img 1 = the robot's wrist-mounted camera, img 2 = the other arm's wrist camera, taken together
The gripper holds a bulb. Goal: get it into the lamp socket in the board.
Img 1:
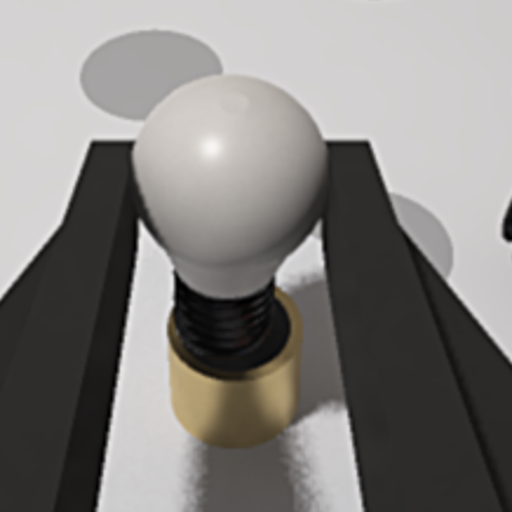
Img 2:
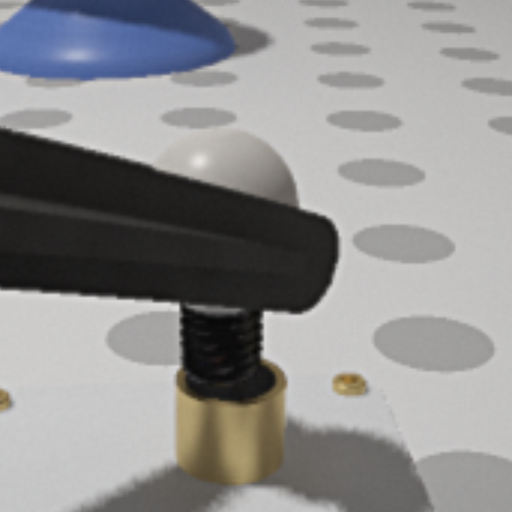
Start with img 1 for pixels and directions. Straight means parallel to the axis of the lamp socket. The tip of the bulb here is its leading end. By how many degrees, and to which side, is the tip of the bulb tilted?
2° to the left
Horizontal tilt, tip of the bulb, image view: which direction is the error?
Left
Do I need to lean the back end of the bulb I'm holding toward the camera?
No.
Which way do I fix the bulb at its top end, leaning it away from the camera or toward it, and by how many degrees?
Away from the camera, 3°
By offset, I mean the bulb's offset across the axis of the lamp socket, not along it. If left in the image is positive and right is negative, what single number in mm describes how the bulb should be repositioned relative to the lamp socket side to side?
-1.5 mm
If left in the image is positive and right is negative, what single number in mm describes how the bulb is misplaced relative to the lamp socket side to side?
+1.5 mm
